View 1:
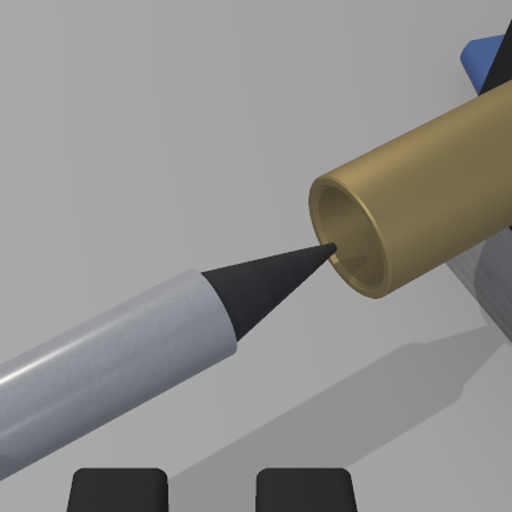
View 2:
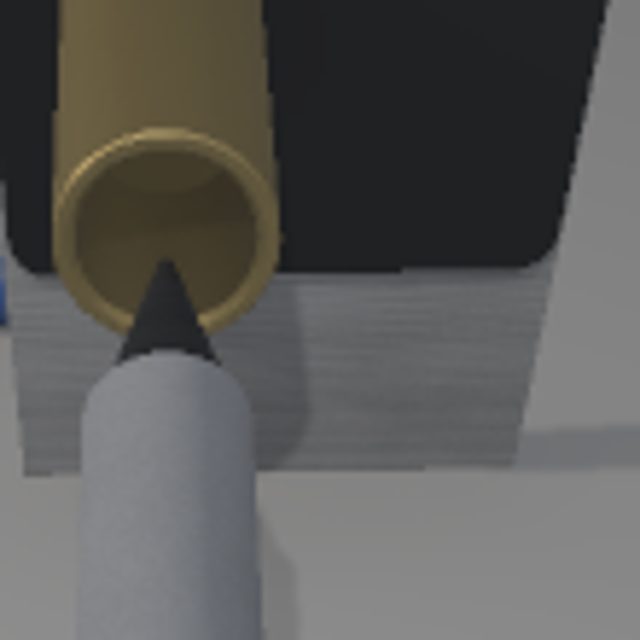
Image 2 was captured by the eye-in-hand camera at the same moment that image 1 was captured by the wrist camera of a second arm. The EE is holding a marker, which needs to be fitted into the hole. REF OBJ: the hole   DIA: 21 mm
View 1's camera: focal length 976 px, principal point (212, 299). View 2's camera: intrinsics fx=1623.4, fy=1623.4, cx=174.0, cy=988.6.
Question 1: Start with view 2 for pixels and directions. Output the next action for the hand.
It's lined up and straight, so guide it straight in.
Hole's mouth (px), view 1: (346, 238)
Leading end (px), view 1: (334, 246)
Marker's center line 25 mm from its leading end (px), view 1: (224, 304)
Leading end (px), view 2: (166, 264)
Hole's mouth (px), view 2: (166, 245)
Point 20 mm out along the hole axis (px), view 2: (168, 356)
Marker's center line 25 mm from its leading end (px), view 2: (167, 408)
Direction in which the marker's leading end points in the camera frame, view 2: [-0.01, -0.84, 0.54]
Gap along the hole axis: 2.7 mm
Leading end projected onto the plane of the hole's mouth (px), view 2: (165, 250)
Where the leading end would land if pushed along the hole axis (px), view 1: (346, 240)
